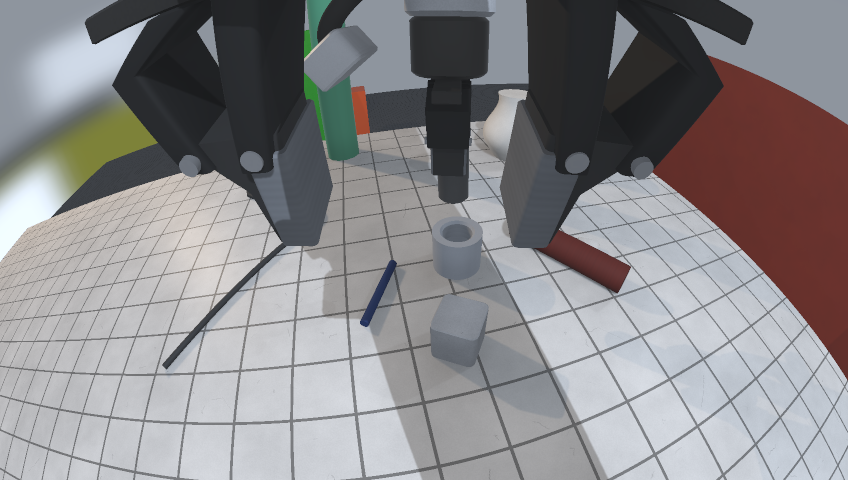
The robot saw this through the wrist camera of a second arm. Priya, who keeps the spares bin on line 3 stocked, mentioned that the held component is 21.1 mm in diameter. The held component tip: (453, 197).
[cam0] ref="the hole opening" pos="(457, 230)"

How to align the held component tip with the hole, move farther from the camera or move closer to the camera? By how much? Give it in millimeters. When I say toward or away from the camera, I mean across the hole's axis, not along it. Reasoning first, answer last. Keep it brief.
Lower end at (453, 197), hole at (457, 230)
Gap along the axis ≈ 34.8 mm
Pushed straight in, it lands at (453, 236)
Its miss has a component of 5.8 px closer to the camera
Scale that way ≈ 0.79 px/mm
Offset = 5.8 / 0.79 = 7.3 mm
=> farther, 7.3 mm
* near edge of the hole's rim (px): (457, 240)
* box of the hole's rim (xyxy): [442, 222, 472, 240]
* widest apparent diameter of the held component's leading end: 24 px
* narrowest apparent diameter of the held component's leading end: 12 px
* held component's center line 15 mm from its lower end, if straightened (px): (453, 179)
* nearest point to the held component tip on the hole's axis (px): (458, 192)
